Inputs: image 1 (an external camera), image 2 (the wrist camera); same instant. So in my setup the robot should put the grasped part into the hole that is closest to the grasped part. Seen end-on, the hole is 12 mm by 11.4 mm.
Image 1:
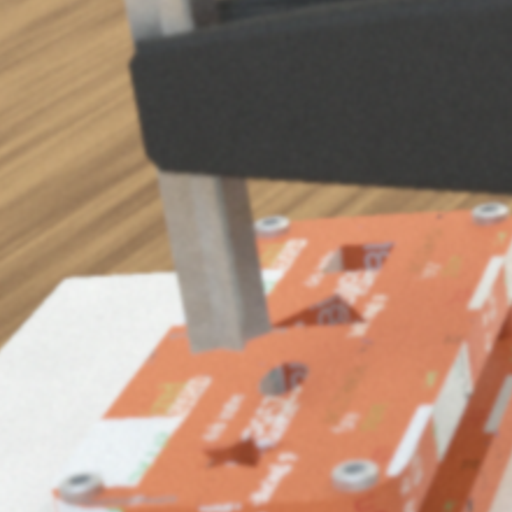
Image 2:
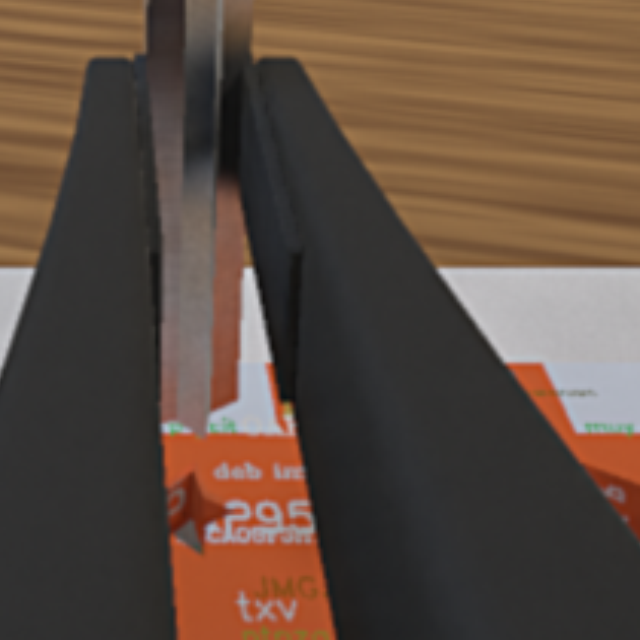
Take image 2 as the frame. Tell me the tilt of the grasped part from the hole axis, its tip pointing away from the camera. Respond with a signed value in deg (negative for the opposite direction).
0
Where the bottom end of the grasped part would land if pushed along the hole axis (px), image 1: (246, 450)
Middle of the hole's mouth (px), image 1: (238, 451)
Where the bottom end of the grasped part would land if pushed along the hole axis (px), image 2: (181, 516)
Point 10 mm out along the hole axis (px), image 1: (225, 381)
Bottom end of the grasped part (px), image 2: (184, 400)
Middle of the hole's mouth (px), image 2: (180, 507)
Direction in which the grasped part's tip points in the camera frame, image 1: [0.11, 0.88, 0.46]
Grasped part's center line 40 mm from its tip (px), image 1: (172, 33)

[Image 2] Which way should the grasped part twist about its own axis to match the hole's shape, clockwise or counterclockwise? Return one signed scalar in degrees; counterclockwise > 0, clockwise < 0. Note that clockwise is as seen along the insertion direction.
0

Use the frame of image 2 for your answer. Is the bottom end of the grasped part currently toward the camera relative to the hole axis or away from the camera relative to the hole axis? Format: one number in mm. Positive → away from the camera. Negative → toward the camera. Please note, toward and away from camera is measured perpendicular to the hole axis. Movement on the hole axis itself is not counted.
-1
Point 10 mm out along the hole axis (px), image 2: (182, 435)
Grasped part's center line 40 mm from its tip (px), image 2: (192, 72)
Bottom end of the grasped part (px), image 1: (226, 339)

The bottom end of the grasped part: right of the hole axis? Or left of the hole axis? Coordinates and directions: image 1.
Right
